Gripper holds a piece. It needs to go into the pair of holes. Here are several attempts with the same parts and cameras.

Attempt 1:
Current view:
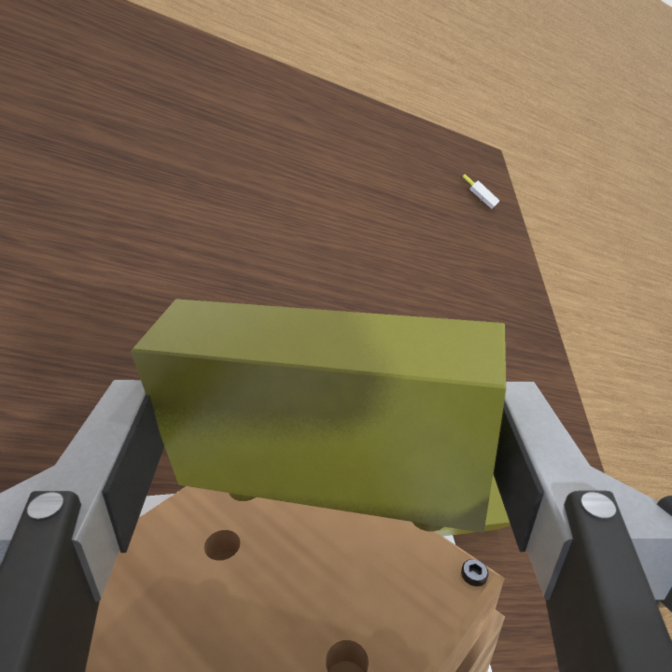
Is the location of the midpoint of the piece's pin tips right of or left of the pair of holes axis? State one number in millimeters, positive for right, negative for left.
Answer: 13.1
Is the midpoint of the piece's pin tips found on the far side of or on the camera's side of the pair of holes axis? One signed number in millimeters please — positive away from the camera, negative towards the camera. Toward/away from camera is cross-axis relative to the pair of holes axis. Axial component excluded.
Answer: 8.4
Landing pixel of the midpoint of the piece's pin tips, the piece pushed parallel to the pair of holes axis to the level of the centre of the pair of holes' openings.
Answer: (333, 562)

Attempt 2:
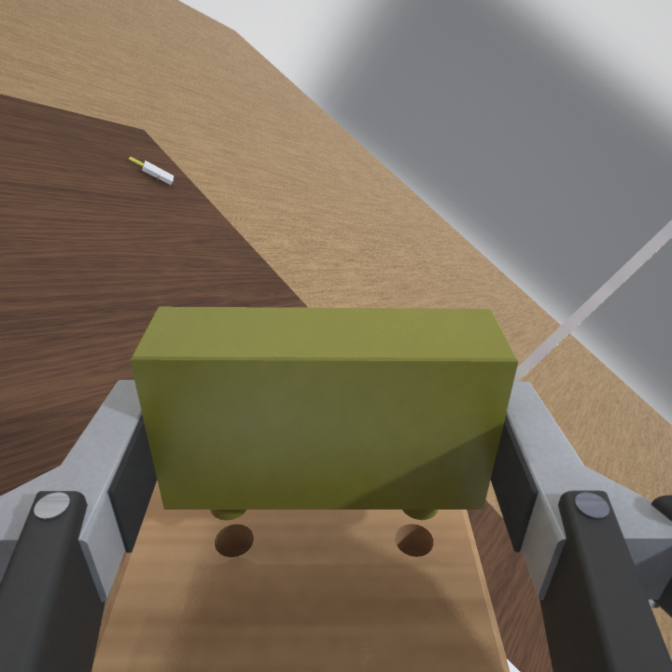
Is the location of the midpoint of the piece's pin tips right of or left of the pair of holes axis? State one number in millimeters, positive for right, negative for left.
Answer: 0.0
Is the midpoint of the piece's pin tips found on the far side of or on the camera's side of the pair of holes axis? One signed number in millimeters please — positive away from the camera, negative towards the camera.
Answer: 0.0
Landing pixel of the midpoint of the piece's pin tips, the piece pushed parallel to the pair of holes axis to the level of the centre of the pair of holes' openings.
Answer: (324, 540)

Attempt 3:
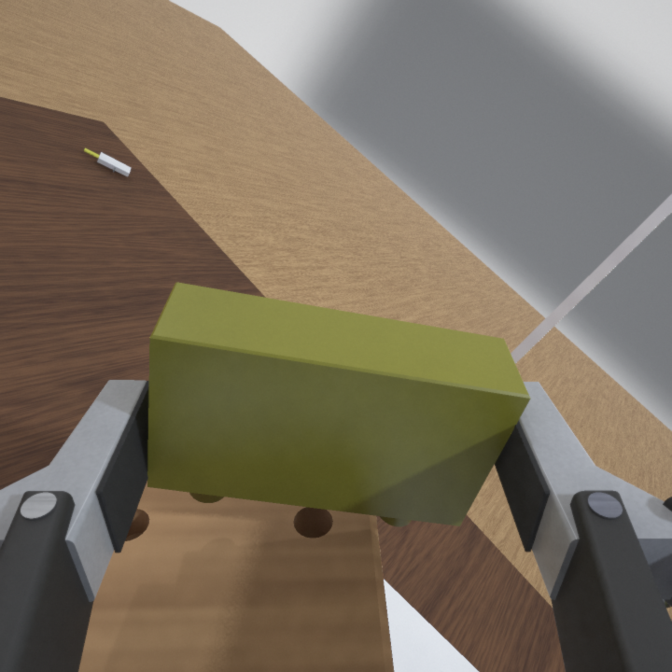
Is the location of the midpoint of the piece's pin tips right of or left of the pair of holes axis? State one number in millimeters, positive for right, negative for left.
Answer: 18.6
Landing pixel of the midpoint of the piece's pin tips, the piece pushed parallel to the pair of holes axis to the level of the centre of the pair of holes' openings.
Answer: (303, 521)

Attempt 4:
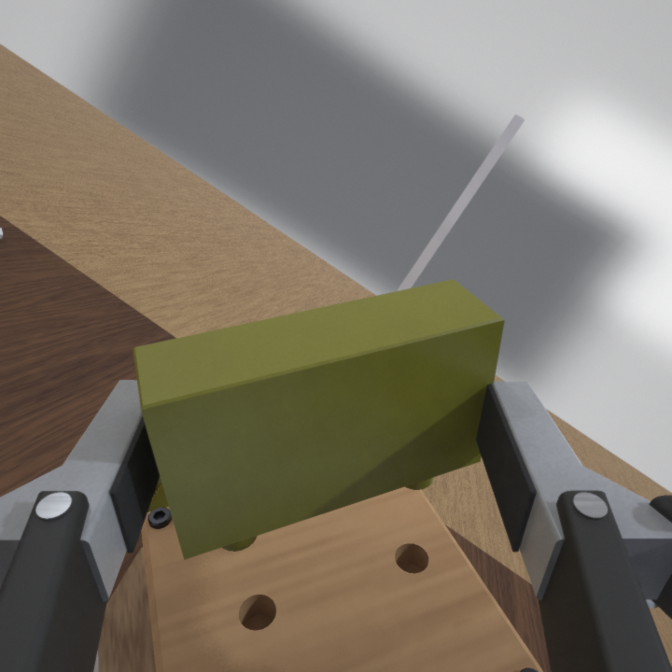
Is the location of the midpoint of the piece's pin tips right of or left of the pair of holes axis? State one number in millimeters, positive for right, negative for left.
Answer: -2.2
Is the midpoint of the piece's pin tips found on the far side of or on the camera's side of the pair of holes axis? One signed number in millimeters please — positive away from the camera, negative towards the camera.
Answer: -0.9
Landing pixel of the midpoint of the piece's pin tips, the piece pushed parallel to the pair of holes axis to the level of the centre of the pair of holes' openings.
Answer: (329, 586)
